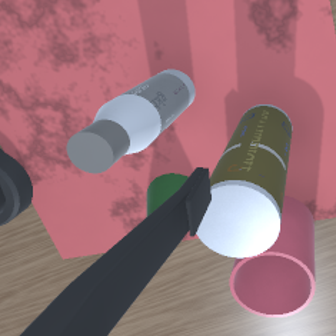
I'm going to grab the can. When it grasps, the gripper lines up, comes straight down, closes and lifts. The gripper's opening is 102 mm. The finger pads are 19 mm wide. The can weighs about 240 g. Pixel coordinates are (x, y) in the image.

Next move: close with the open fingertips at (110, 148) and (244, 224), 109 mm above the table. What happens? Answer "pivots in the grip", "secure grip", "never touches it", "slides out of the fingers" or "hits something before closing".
hits something before closing
